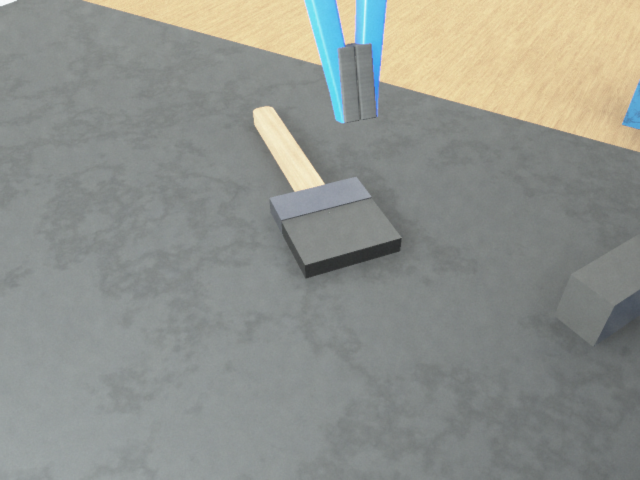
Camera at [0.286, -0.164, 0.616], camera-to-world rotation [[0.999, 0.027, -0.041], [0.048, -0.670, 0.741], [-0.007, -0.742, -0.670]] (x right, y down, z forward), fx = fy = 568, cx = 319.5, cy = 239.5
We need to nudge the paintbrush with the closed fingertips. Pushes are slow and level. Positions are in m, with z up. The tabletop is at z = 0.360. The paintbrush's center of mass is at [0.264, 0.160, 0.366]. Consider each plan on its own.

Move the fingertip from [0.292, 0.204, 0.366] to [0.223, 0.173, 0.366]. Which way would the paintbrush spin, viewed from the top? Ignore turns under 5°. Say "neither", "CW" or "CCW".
CCW

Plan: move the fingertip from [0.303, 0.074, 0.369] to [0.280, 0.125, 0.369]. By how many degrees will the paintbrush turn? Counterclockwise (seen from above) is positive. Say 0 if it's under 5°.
0

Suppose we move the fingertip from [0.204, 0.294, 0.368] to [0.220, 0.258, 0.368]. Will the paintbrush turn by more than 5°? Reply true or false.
false

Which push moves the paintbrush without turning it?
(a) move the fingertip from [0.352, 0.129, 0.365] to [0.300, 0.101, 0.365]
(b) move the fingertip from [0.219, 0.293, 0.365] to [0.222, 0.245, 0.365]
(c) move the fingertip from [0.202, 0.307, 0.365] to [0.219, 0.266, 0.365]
(c)

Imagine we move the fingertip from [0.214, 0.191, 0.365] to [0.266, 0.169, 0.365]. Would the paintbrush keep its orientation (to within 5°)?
No.

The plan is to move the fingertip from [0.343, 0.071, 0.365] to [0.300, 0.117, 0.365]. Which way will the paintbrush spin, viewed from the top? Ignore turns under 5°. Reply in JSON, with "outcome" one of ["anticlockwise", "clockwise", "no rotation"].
{"outcome": "no rotation"}

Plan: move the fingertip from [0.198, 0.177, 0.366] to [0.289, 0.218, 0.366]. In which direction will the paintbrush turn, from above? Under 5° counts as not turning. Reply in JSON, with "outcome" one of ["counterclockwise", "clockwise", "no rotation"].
{"outcome": "clockwise"}

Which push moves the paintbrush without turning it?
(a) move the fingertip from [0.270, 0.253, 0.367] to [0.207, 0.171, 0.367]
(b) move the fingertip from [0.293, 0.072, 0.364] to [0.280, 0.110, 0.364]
(b)

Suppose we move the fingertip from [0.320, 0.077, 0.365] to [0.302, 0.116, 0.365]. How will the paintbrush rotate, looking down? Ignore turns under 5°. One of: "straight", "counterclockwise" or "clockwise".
straight
